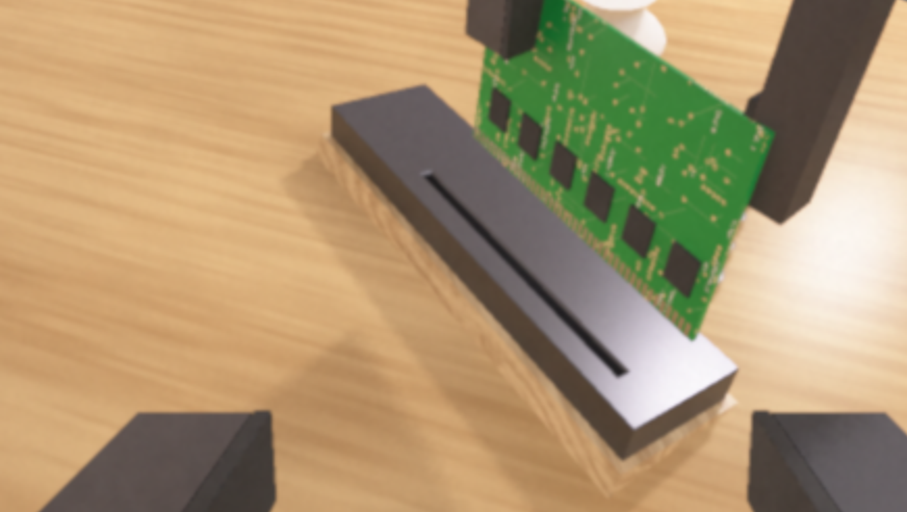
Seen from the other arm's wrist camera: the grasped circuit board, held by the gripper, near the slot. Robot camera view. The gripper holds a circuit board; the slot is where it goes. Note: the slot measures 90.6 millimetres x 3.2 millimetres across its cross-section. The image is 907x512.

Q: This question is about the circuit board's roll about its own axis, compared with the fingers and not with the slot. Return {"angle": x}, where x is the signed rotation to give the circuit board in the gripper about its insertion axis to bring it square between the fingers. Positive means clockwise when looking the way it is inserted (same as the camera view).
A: {"angle": -11}
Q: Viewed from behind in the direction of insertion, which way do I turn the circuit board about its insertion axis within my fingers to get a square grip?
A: Anticlockwise
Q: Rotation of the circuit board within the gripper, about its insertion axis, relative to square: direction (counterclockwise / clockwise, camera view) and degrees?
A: clockwise, 11°
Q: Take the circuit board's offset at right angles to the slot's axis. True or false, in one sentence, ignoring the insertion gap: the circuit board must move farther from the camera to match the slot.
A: True, it must move farther from the camera.
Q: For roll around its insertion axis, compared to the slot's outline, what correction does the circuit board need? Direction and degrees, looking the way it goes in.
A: Counterclockwise 2°
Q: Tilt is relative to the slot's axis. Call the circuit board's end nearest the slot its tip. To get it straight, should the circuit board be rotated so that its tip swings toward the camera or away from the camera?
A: Away from the camera
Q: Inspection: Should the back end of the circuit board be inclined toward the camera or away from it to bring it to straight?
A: The back end should be inclined 2° toward the camera.
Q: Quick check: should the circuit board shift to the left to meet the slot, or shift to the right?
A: It should shift to the left.
